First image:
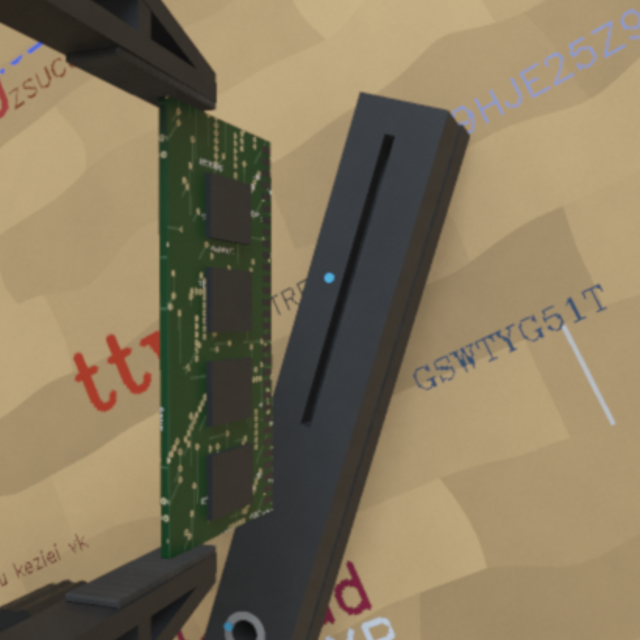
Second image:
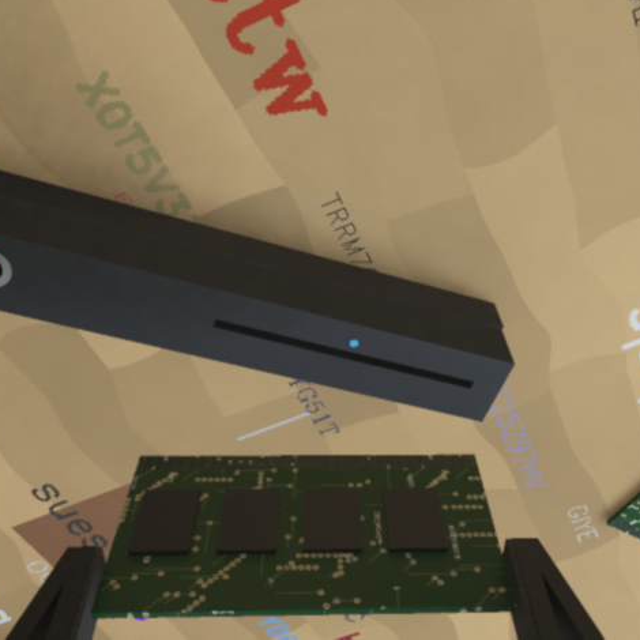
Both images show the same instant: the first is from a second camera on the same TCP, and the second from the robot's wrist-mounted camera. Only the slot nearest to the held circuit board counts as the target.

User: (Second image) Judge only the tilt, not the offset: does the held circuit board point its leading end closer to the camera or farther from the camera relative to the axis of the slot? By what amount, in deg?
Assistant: Farther, 3.4°

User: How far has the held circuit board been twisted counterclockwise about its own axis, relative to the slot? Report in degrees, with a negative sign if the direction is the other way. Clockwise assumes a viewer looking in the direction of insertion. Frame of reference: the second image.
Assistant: 17.0

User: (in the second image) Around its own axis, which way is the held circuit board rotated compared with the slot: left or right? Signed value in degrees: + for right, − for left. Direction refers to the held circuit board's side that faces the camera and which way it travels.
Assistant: -17.0

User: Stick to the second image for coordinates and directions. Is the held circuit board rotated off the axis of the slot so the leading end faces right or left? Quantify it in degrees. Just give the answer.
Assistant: Right, 0.5°

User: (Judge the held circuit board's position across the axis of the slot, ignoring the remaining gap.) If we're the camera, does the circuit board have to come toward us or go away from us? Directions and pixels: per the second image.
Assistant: away from us

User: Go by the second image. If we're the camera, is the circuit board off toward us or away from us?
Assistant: toward us

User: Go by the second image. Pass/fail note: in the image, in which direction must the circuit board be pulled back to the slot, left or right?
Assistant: Right

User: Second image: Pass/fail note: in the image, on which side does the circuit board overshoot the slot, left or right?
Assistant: Left
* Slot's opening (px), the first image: (346, 283)
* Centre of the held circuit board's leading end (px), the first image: (268, 326)
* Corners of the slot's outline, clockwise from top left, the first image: (384, 135), (394, 137), (310, 426), (300, 422)
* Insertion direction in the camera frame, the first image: [0.36, 0.00, 0.93]
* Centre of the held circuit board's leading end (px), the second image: (309, 457)
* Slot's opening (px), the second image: (348, 355)
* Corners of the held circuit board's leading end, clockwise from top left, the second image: (146, 455), (468, 453), (468, 459), (146, 461)
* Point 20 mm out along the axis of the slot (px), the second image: (352, 413)
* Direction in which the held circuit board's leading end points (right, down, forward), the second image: [-0.04, -0.47, 0.88]
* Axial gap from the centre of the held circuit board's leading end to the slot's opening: 36 mm
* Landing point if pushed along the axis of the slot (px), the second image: (309, 343)
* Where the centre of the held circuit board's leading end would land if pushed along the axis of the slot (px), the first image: (330, 326)
